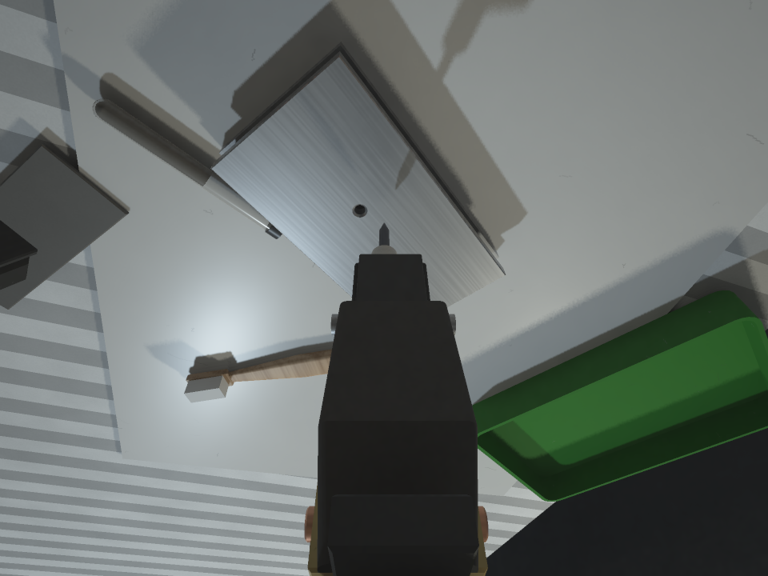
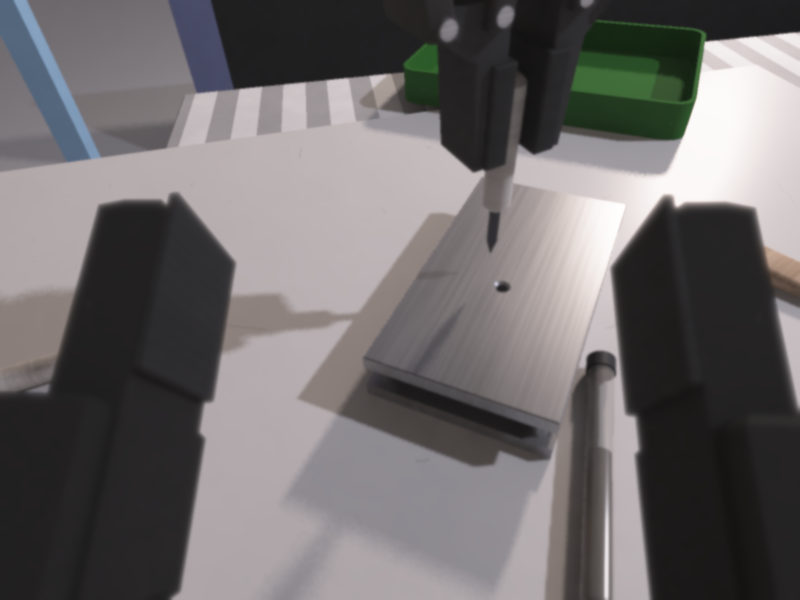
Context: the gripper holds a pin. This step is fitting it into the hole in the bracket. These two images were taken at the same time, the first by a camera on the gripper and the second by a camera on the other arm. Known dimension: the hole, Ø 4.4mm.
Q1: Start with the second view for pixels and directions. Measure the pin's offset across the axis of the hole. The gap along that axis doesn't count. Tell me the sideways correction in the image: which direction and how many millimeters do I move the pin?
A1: Right, 5.3 mm
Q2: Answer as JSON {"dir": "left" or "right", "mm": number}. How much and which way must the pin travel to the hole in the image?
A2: {"dir": "right", "mm": 5.3}
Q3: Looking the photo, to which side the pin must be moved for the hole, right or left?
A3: Right
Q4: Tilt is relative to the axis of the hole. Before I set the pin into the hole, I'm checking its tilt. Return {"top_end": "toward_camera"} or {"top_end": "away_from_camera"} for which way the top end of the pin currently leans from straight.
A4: {"top_end": "toward_camera"}
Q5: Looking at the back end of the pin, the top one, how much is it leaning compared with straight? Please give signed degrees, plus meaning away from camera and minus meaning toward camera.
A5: -2°
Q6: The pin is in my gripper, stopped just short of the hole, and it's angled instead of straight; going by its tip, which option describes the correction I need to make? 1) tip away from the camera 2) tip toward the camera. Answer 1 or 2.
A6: 2
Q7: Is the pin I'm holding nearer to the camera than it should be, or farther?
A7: It's farther than it should be.
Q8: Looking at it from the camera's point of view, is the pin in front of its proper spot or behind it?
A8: behind
